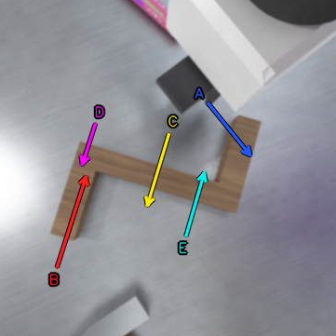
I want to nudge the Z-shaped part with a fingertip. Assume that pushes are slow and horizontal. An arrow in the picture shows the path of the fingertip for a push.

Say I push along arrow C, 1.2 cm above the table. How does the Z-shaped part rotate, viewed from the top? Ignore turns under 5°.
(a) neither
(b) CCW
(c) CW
a
